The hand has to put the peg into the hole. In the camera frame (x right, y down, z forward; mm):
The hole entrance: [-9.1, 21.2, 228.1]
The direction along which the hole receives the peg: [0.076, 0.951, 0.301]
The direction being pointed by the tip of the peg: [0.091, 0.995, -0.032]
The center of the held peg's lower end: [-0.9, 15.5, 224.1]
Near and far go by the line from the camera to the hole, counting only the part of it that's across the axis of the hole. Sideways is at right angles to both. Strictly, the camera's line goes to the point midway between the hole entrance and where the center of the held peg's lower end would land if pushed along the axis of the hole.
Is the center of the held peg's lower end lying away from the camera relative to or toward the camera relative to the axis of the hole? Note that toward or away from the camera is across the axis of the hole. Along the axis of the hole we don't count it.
toward
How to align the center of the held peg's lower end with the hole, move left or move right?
left
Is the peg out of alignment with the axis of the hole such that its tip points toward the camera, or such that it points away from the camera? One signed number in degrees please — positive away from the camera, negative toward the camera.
-19.4
